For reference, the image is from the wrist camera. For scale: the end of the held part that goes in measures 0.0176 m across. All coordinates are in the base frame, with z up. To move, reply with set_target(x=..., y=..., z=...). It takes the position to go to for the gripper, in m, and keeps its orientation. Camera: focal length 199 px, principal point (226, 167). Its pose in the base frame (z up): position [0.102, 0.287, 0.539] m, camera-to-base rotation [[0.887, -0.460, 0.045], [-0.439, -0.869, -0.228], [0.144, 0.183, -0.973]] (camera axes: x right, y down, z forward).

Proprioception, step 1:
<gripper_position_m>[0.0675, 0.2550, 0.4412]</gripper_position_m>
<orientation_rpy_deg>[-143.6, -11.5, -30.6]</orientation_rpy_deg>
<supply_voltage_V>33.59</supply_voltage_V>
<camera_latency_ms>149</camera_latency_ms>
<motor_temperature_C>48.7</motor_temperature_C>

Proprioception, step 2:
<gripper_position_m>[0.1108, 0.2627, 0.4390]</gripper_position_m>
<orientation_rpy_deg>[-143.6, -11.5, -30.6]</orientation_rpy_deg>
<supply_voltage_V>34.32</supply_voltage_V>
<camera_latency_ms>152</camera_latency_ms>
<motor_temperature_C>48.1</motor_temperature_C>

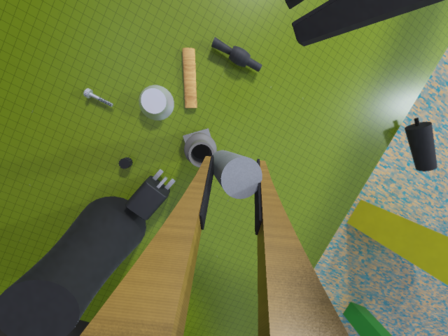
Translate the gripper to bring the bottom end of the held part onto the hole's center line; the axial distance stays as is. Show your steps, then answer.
Now at [0.1108, 0.2627, 0.4390]
Move by [-0.0106, 0.0043, 0.0000]
x: 0.1108 - 0.0106 = 0.1002
y: 0.2627 + 0.0043 = 0.2670
z: 0.4390 + 0.0000 = 0.4390
Final answer: set_target(x=0.1002, y=0.2670, z=0.4390)
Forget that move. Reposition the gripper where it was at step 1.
set_target(x=0.0675, y=0.2550, z=0.4412)
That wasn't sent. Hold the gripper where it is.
set_target(x=0.1108, y=0.2627, z=0.4390)
